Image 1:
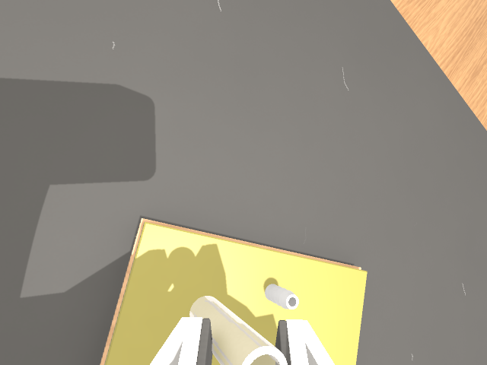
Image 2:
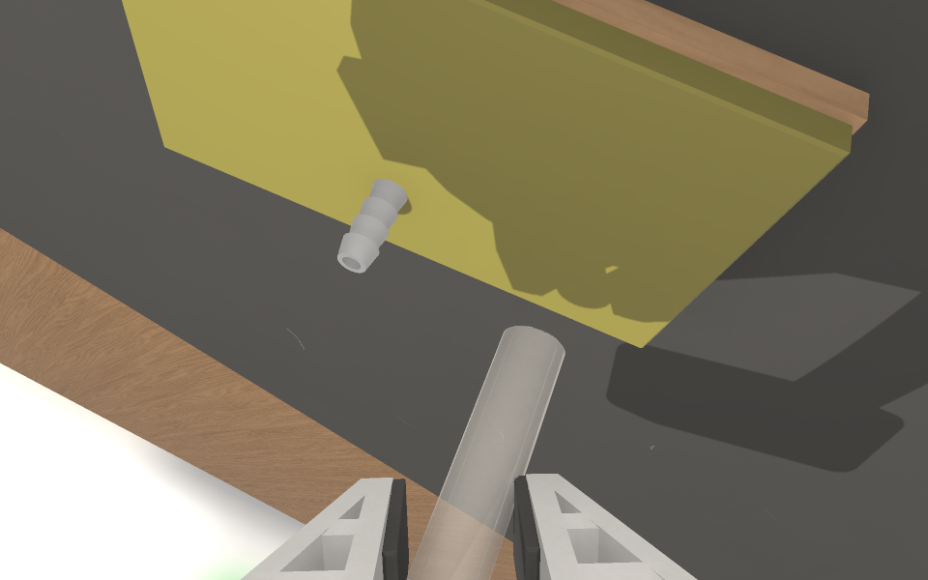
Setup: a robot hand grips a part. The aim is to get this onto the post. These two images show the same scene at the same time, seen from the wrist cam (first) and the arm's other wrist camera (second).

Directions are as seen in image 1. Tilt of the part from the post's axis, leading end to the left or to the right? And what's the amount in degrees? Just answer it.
left, 1 deg

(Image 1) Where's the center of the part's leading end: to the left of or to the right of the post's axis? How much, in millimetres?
left, 31.7 mm

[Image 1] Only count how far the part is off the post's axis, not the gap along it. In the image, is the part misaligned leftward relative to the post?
Yes

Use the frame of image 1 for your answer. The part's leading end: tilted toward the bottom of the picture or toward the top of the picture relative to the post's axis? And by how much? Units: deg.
0 deg
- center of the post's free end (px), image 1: (292, 302)
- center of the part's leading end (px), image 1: (205, 312)
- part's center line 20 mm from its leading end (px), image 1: (226, 335)
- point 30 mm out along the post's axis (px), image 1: (352, 330)
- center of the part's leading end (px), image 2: (534, 342)
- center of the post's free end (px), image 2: (351, 263)
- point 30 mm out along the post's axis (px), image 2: (260, 432)
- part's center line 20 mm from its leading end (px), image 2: (489, 466)
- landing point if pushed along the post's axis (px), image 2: (541, 322)
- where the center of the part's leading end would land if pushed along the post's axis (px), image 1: (202, 309)

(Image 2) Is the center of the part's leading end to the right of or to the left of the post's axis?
right
